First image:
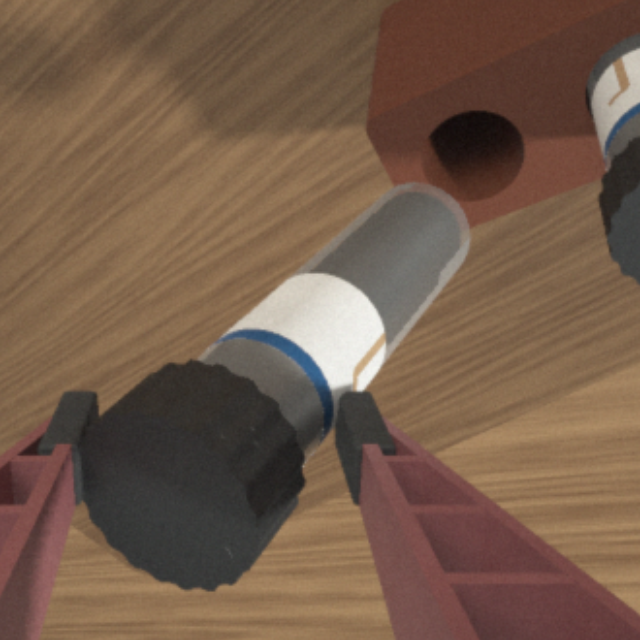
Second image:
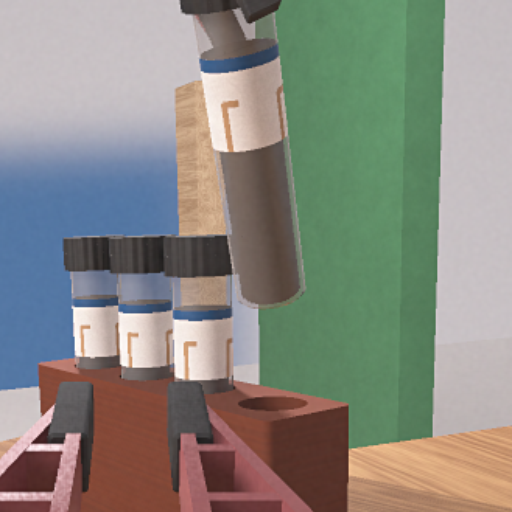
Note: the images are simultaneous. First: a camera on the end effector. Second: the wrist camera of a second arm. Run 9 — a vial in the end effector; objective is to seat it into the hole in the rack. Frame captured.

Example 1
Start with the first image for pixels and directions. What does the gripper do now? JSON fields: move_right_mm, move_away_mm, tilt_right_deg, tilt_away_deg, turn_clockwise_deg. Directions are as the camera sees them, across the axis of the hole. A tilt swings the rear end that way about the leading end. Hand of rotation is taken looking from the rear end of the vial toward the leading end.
{"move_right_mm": 11.2, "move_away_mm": 4.1, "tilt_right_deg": 17, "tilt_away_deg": 13, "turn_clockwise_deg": 0}
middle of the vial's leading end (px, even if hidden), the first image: (419, 233)
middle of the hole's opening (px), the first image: (472, 157)
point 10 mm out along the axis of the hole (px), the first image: (473, 179)
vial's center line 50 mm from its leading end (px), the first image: (321, 336)
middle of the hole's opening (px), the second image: (272, 403)
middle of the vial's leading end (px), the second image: (271, 294)
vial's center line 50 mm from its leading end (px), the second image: (249, 137)
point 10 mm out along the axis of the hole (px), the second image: (272, 374)
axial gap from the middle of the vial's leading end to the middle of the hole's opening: 37 mm
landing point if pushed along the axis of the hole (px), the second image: (272, 411)
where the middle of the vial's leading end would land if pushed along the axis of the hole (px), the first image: (422, 144)
